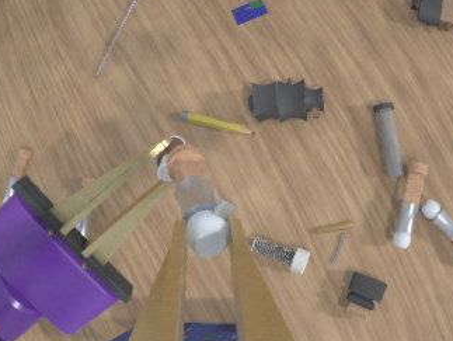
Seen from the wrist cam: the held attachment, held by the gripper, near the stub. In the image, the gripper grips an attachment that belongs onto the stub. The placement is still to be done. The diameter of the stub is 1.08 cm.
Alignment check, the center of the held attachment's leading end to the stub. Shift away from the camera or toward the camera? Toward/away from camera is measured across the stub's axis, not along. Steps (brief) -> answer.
Leading end at (184, 161), stub at (166, 173)
Gap along the axis ≈ 4.1 mm
Pushed straight on, it lands at (185, 159)
Its miss has a component of 17.3 px toward the camera
Scale that way ≈ 1.65 px/mm
Offset = 17.3 / 1.65 = 10.5 mm
=> away
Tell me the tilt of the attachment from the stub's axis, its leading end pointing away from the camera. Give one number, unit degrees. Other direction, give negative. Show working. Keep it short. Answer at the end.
Leading end at (184, 161)
50 mm back along its center line: (197, 201)
If it were straight, that would be at (180, 190)
The difference has a component of 8.1 px away from the camera
At about 2.06 px/mm, that's 8.1 / 2.06 = 3.9 mm
Its rear end leans asin(3.9 / 50) = 4° that way, so its leading end points toward the camera
=> -4
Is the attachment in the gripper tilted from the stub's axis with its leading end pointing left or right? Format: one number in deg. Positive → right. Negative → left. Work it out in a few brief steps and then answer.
Leading end at (184, 161)
50 mm back along its center line: (197, 201)
If it were straight, that would be at (180, 190)
The difference has a component of 19.6 px right
At about 2.19 px/mm, that's 19.6 / 2.19 = 8.9 mm
Its rear end leans asin(8.9 / 50) = 10° that way, so its leading end points left
=> -10
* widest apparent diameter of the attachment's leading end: 37 px
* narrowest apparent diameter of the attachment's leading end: 34 px
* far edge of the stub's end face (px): (165, 180)
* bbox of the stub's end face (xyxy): [158, 165, 174, 180]
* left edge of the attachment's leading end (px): (166, 158)
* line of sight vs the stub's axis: 18 degrees
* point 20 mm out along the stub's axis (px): (163, 184)
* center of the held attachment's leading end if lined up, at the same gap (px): (166, 175)
